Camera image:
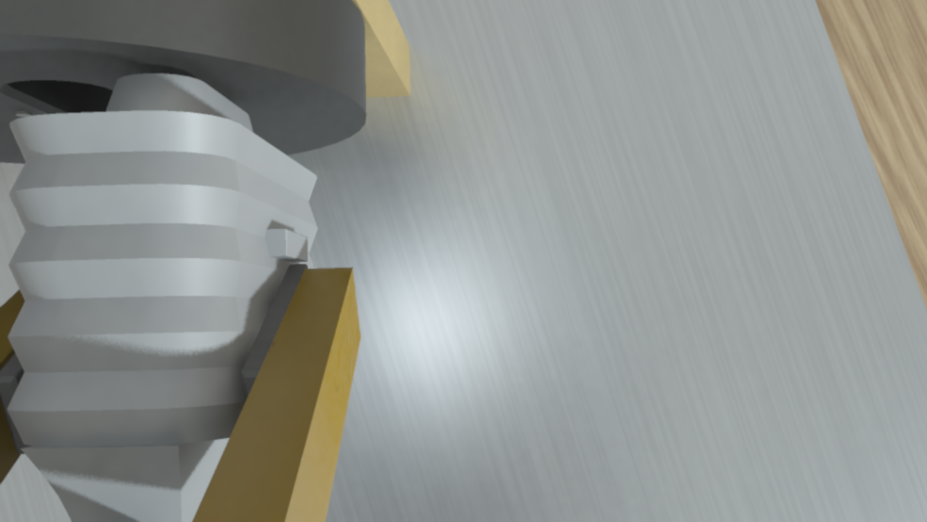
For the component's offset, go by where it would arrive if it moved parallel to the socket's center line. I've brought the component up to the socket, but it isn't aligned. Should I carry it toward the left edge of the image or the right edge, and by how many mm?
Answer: The left edge, 11.6 mm
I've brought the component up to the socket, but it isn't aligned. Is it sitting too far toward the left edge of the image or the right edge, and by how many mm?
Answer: The right edge, 11.6 mm
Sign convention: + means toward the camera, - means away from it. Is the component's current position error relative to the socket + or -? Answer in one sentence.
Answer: The error is +.
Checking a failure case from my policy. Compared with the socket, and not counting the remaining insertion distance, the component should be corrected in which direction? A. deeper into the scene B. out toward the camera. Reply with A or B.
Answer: A
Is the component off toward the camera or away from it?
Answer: toward
